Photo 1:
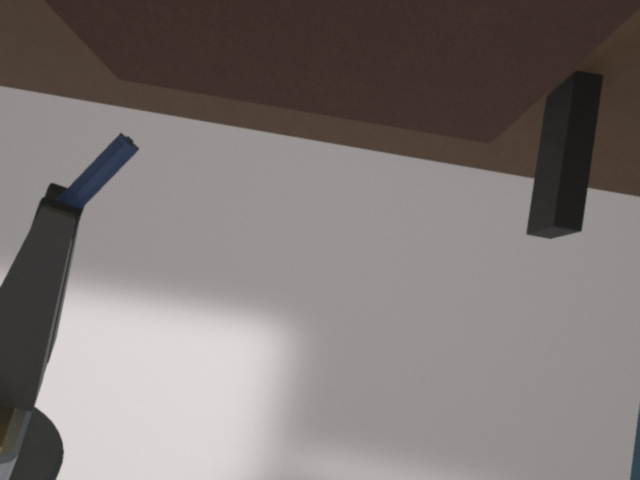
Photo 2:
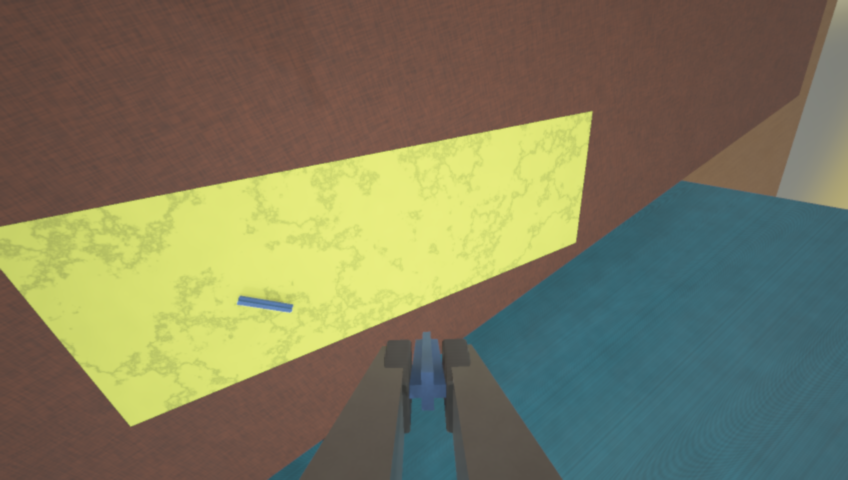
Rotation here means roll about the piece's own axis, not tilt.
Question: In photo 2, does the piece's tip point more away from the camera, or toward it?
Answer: away
